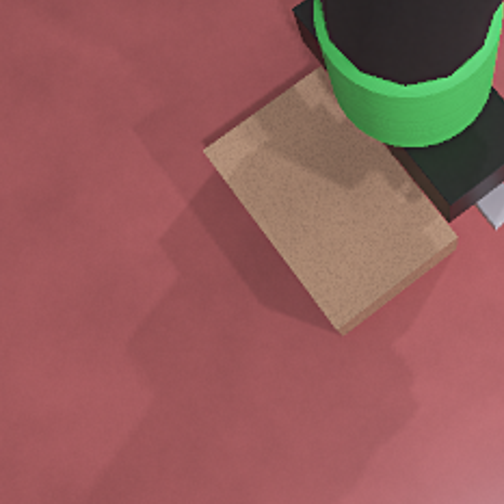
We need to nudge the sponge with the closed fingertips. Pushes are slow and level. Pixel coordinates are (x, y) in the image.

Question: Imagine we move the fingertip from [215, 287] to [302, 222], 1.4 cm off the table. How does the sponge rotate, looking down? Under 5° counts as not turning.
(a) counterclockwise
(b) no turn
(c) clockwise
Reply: b
